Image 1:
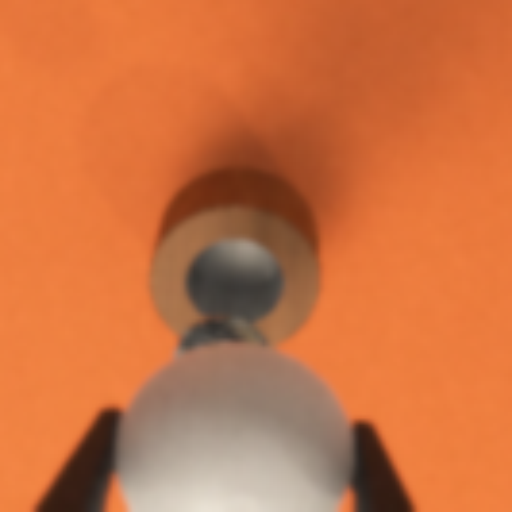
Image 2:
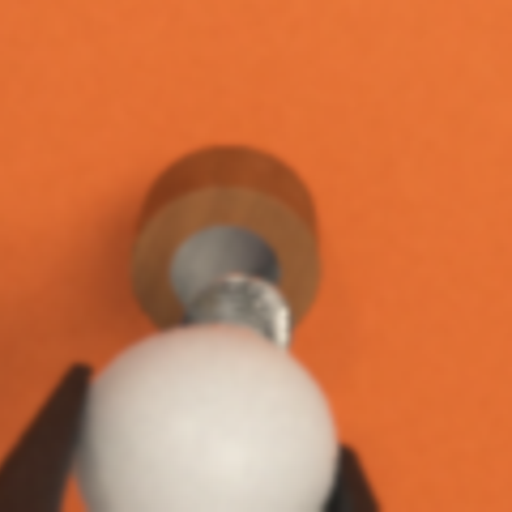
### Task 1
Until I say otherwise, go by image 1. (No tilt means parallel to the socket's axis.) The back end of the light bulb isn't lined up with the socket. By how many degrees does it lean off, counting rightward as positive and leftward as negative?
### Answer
+5°

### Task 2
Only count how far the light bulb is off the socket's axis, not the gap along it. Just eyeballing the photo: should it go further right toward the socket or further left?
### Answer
It should go further right.

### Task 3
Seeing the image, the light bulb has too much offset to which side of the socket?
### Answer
The left

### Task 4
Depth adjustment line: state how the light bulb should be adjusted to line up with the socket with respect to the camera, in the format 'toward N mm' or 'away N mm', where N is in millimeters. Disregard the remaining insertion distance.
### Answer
toward 2.7 mm

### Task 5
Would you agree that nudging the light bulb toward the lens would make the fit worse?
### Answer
No

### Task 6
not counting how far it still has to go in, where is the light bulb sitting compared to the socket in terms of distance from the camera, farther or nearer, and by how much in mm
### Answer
farther, 2.7 mm

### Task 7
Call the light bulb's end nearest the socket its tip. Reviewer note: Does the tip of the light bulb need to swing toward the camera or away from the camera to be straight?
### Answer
The tip needs to swing 5° toward the camera.

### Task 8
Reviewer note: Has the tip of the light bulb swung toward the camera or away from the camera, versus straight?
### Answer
The tip has swung 5° away from the camera.

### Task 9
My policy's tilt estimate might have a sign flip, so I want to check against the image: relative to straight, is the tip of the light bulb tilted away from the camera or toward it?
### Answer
The tip is tilted away from the camera.
